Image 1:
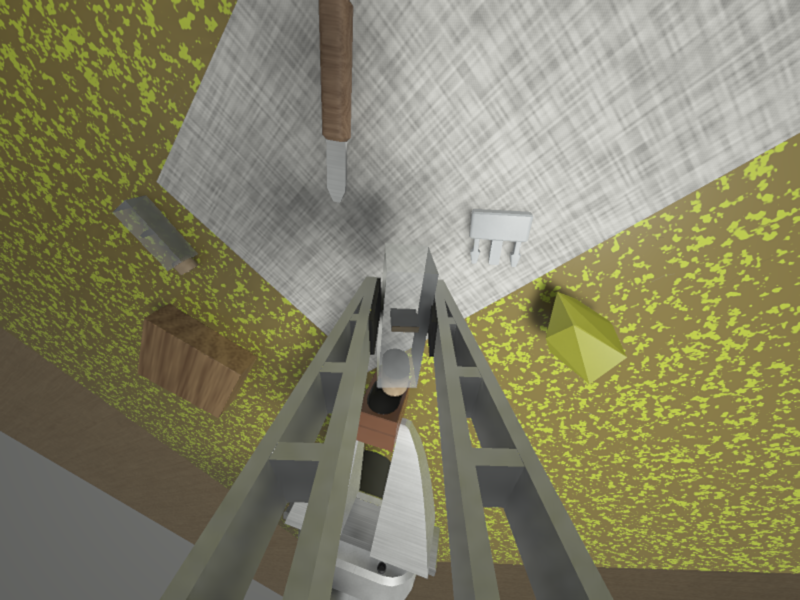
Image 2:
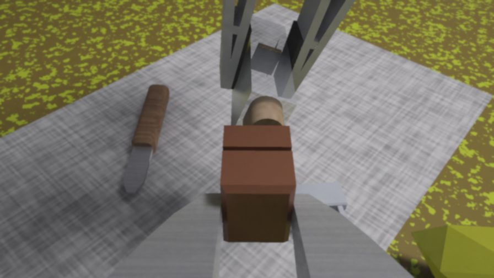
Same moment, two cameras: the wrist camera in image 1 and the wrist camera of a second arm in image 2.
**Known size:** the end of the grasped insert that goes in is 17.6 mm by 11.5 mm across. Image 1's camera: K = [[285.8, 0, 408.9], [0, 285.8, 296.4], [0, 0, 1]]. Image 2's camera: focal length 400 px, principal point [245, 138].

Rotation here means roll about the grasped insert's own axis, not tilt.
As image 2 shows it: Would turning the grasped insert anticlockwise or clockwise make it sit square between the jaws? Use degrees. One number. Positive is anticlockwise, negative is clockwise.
+6
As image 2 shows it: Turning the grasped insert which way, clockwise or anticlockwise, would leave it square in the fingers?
anticlockwise
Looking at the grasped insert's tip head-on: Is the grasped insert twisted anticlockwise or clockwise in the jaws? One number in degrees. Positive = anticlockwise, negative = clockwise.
-6
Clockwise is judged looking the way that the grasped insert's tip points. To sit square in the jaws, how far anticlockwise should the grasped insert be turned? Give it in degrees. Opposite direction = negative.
-6
